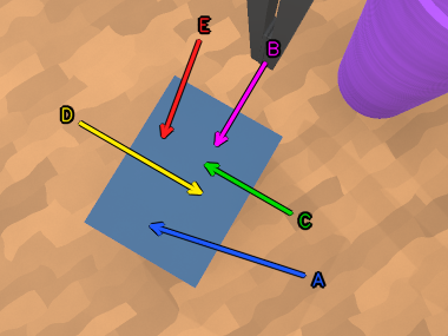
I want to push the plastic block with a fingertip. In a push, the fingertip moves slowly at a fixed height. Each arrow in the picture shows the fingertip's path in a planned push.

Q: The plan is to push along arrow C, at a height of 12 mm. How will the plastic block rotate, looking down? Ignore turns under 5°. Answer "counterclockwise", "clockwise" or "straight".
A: counterclockwise
